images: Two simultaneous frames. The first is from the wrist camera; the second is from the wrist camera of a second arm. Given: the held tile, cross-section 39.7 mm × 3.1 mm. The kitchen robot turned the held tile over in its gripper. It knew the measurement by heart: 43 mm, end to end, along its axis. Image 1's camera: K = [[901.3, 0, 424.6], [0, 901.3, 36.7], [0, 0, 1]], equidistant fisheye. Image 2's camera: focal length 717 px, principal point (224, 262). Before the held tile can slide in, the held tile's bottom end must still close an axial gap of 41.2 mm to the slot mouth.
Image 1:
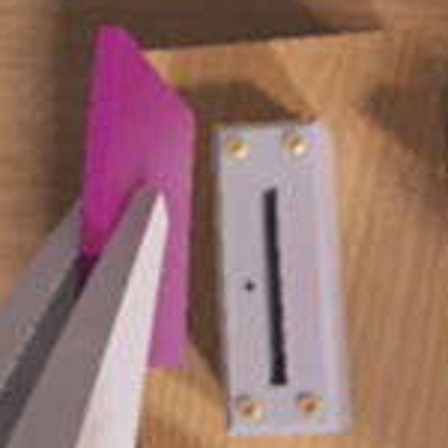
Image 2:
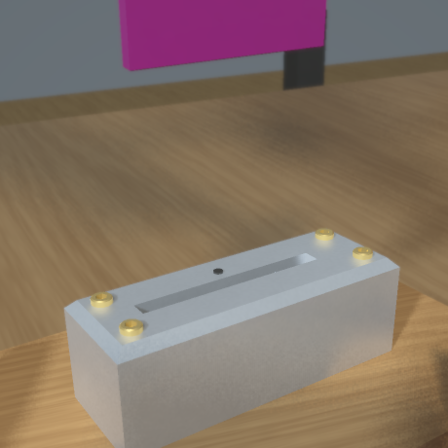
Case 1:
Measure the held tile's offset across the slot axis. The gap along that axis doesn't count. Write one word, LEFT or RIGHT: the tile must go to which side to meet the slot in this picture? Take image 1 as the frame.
RIGHT

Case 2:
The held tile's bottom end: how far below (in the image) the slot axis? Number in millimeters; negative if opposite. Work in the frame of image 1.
-4.1

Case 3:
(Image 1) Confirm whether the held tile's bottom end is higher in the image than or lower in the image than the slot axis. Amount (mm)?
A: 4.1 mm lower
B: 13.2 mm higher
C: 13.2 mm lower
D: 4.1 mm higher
D

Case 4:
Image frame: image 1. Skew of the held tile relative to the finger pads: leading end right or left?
left

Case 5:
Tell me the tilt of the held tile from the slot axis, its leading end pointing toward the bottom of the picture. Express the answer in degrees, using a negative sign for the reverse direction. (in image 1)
-1

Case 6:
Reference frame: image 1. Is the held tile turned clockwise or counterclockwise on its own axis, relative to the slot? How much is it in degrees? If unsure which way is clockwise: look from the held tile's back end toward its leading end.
clockwise, 4 degrees

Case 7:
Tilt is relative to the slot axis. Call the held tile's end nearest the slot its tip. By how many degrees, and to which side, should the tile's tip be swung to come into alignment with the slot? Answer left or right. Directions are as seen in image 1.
3 degrees, right

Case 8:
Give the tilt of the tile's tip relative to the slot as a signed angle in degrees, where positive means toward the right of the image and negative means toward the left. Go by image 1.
-3°
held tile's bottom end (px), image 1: (179, 237)
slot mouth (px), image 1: (272, 285)
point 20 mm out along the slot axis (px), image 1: (251, 277)
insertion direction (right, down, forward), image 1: [0.02, 0.34, 0.94]
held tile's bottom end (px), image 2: (228, 56)
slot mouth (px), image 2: (231, 280)
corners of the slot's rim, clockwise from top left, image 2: (133, 305), (305, 253), (317, 259), (143, 313)
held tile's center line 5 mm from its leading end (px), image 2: (228, 28)
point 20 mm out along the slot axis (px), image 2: (229, 183)
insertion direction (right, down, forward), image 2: [0.01, 0.90, 0.43]
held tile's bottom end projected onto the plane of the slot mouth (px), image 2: (231, 262)
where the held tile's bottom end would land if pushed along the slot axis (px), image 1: (237, 264)

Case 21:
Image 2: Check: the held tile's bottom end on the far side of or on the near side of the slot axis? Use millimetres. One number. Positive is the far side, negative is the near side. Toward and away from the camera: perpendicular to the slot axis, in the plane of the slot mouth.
8.4

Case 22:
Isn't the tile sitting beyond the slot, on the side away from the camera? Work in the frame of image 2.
Yes
